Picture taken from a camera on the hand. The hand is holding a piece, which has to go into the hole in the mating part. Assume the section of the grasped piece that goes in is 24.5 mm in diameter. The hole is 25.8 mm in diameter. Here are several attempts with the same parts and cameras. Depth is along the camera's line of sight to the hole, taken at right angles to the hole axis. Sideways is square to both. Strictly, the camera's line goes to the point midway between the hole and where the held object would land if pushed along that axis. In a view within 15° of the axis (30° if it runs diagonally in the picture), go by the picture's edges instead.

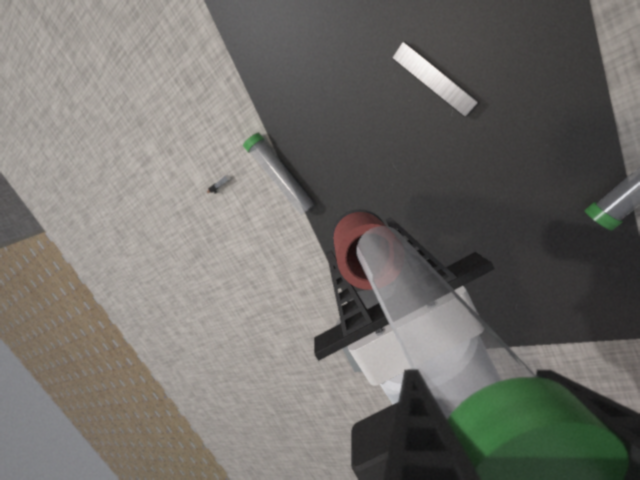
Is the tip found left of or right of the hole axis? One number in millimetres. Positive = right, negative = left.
3.6

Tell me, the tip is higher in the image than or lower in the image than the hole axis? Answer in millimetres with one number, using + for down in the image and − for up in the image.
-6.9
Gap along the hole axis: 8.4 mm

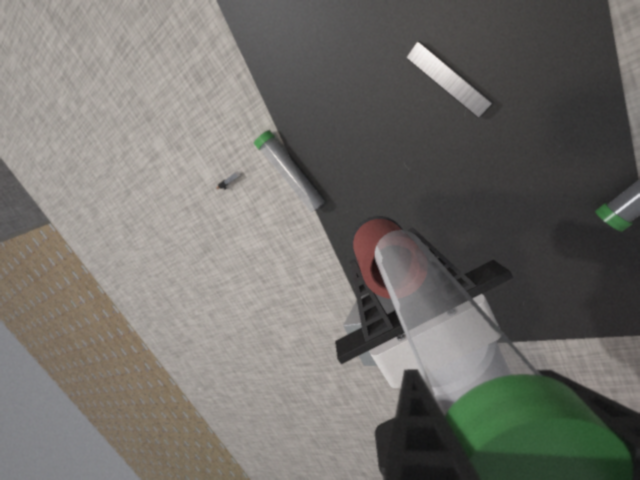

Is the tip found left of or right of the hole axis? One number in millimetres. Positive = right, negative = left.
-1.2

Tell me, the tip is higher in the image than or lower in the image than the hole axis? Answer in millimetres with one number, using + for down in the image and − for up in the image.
-12.4
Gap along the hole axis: 12.2 mm

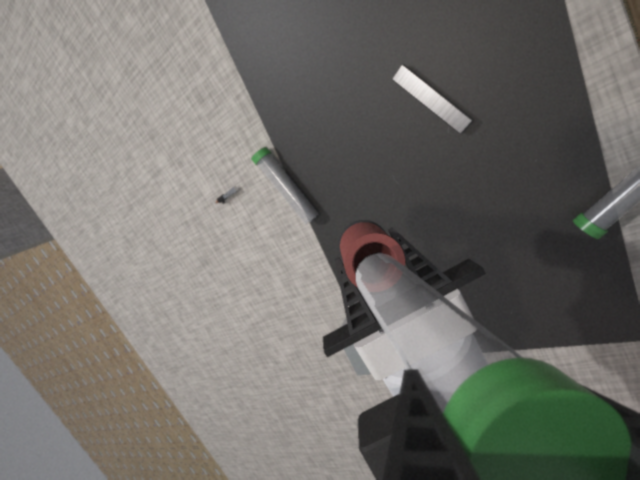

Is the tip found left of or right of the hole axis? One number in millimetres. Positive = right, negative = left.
-1.8

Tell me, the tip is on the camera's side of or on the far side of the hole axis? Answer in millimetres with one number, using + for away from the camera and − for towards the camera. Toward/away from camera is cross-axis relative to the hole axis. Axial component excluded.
-1.4
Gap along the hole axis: 29.1 mm

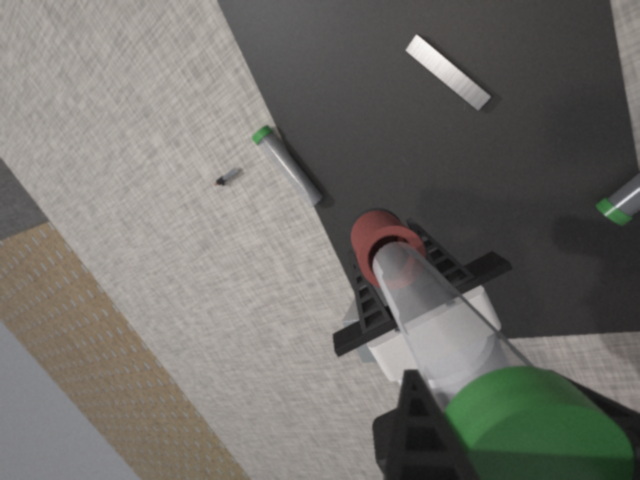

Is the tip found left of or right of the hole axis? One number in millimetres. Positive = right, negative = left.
0.0

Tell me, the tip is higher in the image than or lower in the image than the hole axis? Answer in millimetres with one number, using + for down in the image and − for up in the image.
0.0
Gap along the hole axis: 10.6 mm

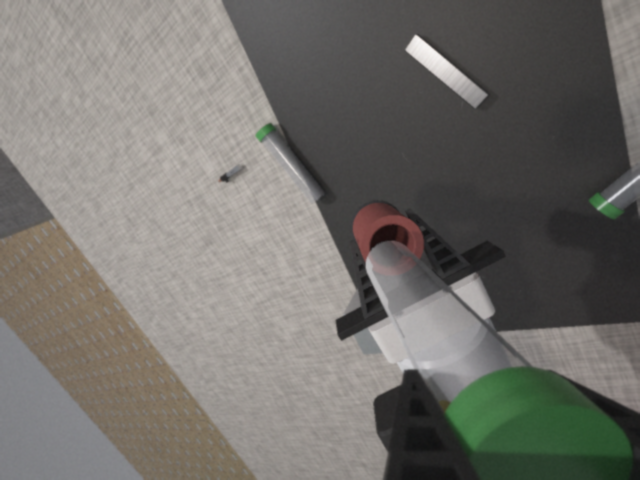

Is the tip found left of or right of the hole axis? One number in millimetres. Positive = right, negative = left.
-6.3

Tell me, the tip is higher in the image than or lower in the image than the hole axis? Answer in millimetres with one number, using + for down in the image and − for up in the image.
3.0
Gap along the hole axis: 24.0 mm

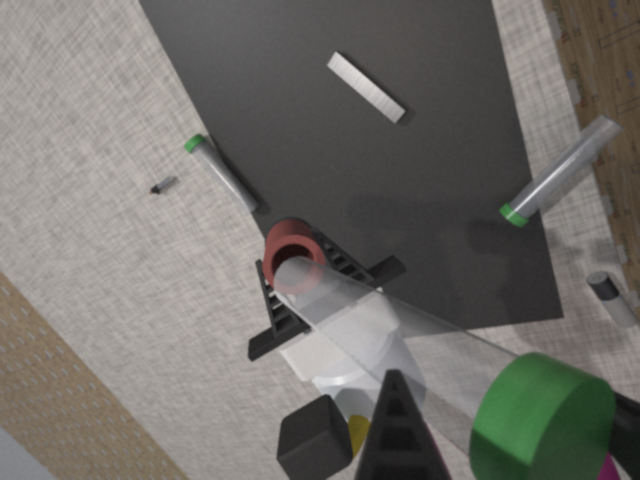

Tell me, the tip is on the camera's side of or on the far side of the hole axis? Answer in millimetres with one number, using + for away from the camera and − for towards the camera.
-2.2
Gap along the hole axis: 32.8 mm

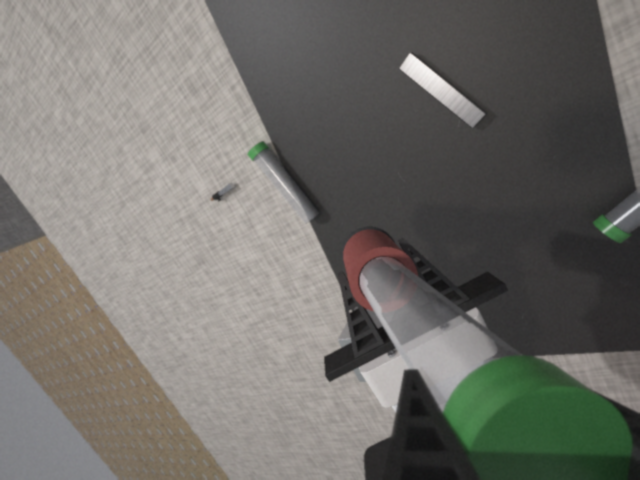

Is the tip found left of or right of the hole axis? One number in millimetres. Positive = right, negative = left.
-0.2

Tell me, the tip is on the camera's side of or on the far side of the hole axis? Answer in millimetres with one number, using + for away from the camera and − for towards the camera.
-1.9
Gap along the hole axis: 3.1 mm
